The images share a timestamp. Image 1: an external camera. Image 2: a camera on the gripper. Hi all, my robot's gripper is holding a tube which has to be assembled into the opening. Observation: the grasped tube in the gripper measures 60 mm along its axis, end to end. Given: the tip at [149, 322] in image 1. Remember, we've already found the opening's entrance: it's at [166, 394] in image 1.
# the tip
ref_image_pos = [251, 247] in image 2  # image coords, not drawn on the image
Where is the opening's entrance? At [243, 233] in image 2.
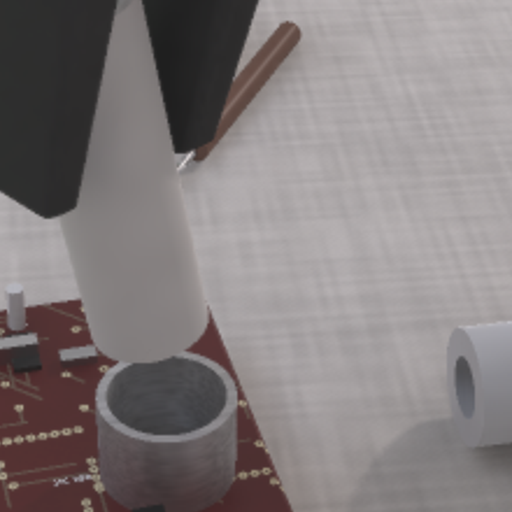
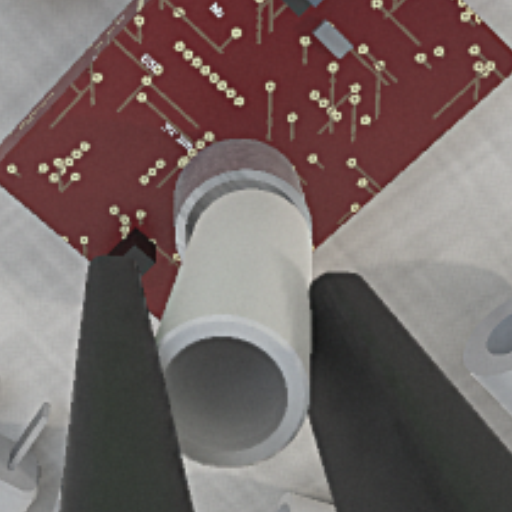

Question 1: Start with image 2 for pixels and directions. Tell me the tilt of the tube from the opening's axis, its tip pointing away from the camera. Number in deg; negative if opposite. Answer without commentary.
8

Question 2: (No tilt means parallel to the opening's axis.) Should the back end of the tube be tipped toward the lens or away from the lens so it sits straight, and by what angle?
Away from the lens, 8°

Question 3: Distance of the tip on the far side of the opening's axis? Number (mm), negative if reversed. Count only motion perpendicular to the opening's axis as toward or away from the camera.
-3.1

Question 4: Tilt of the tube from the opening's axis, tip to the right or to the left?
right

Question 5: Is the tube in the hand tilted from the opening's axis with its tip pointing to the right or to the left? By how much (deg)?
right, 6°
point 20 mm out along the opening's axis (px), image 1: [165, 298]
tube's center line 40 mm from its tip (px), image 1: [98, 115]
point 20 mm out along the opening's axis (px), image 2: [251, 282]
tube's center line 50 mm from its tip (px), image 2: [229, 362]
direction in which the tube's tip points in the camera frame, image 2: [0.23, -0.31, 0.92]
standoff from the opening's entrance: 13.5 mm
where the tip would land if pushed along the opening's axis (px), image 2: [245, 215]
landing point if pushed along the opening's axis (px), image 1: [151, 386]

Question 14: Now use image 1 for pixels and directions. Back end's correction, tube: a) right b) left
a
